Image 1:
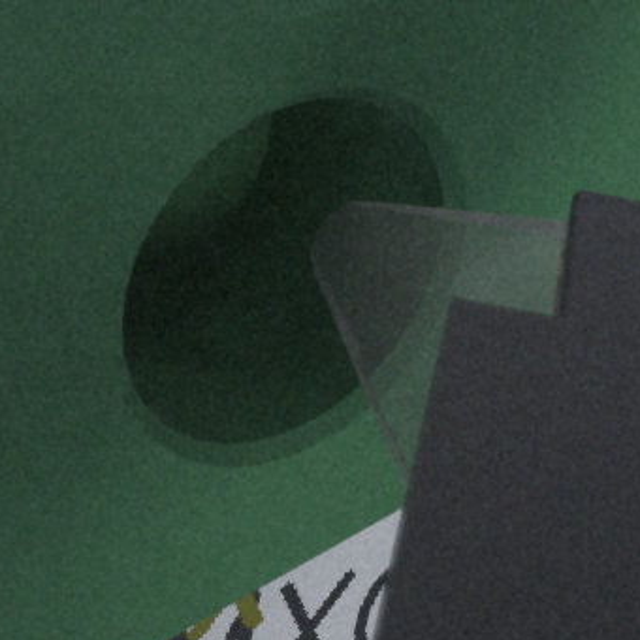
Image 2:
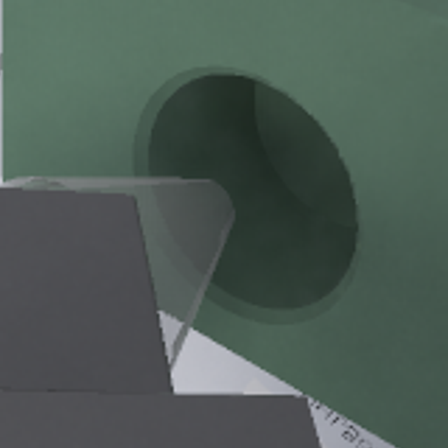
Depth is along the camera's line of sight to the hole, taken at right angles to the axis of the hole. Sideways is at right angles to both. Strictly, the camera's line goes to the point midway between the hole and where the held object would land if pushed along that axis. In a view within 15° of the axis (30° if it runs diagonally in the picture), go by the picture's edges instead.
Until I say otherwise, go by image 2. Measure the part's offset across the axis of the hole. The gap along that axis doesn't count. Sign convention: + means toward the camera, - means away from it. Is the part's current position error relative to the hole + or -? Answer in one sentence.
The error is -.
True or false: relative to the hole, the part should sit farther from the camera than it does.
False
